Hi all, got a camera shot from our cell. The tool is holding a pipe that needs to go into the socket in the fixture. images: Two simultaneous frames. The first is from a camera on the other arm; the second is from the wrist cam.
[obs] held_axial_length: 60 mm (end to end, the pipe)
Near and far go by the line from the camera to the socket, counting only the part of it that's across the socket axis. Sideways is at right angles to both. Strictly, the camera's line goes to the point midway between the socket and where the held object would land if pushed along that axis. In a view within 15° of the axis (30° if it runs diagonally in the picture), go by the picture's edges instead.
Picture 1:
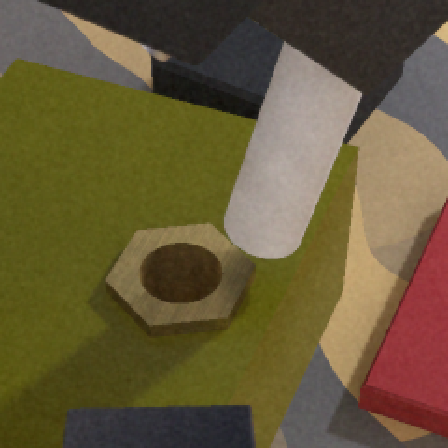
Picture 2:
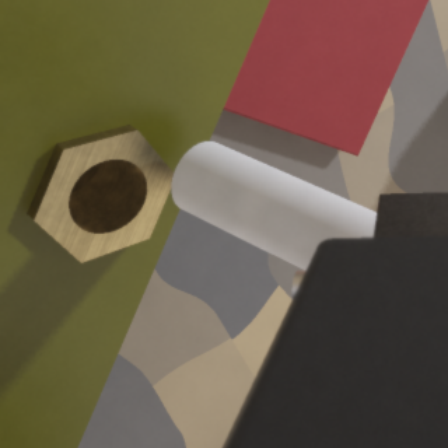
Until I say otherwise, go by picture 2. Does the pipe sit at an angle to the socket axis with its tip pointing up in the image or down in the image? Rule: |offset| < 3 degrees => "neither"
Down
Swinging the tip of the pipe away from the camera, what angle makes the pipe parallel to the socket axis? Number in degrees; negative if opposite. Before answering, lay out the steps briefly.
If it were straight, the pipe would be seen about 39° from end-on
It's seen about 50° from end-on
Its rear end leans 50 - 39 = 11° farther from the camera, so its tip points closer to the camera
Answer: 11
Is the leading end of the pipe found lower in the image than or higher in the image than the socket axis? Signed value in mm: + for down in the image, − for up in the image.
-11.1
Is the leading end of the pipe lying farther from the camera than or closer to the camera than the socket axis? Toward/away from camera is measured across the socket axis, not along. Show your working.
Picture 2: tip at (200, 176), socket at (109, 196)
Picture 1: tip at (262, 228), socket at (180, 272)
Let g be the gap along the axis, d the offset away from picture 2's camera, and s the offset downward in picture 2
s ≈ -11.1 mm
In picture 2 it looks 8.1 mm out along the axis: 0.58 g + 0.82 d + 0.06 s = 8.1
In picture 1 it looks 6.3 mm out along the axis: 0.68 g - 0.52 d - 0.51 s = 6.3
Solving: g = 5.9 mm, d = 6.5 mm
Answer: Farther
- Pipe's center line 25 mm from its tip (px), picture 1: (309, 104)
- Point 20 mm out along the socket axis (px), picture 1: (177, 175)
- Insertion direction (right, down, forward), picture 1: [0.03, 0.67, 0.74]
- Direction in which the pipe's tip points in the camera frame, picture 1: [-0.20, 0.64, 0.74]
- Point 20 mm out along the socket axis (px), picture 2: (173, 249)
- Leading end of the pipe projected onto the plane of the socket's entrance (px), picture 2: (182, 163)
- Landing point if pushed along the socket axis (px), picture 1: (261, 255)
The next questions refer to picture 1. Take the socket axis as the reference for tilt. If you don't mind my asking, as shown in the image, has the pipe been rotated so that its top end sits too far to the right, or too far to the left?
Its top end sits 13° too far to the right.
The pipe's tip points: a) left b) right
a
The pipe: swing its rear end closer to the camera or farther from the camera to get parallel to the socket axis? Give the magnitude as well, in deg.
Farther, 1 degree
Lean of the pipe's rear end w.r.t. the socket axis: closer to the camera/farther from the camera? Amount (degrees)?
Closer, 1 degree
